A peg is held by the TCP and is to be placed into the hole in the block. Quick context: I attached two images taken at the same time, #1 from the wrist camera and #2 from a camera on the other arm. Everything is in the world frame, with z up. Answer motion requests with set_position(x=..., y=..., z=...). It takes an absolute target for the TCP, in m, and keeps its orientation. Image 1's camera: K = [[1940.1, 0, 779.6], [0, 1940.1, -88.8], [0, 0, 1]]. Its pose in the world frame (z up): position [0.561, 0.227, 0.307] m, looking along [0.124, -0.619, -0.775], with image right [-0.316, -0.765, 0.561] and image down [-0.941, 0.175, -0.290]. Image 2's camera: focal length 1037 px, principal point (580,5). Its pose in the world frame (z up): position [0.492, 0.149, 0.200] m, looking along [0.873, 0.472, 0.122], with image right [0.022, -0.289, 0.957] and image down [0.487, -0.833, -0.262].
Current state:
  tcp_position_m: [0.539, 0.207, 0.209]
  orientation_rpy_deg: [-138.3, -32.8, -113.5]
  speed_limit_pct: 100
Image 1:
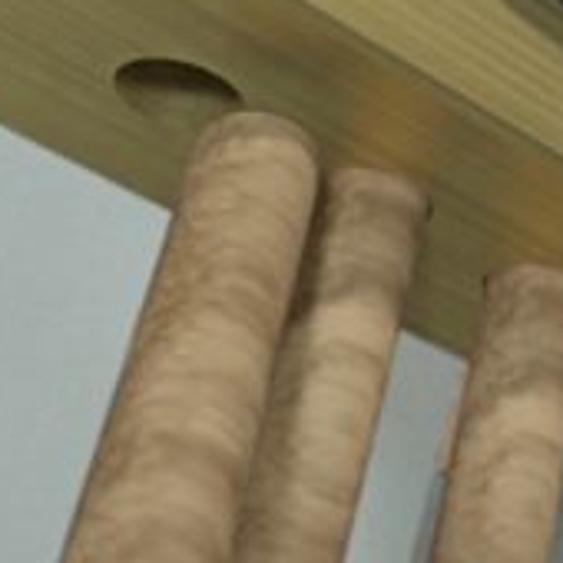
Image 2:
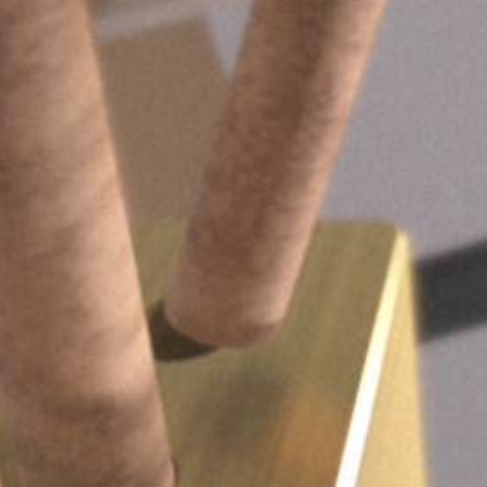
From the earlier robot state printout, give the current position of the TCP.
[0.539, 0.207, 0.209]
